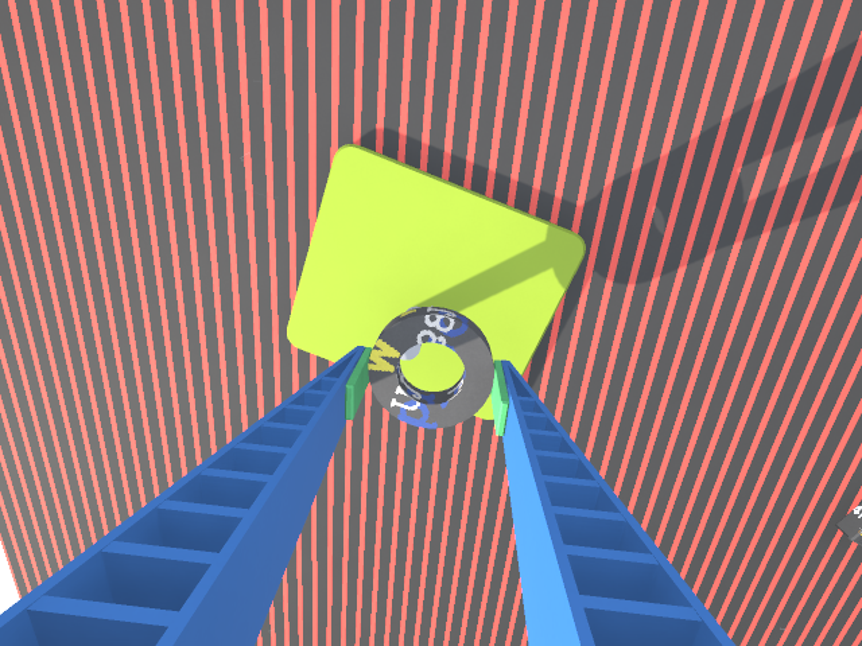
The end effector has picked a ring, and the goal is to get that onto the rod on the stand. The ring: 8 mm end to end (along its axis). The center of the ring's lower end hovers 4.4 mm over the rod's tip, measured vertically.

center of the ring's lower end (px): [432, 362]
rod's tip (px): [405, 346]
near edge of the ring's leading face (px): [449, 308]
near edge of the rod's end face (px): [409, 333]
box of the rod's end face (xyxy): [390, 332, 420, 360]
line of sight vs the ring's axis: 26°
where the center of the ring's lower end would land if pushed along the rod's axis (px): [433, 357]
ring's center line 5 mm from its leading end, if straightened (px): [430, 369]
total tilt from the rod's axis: 2°
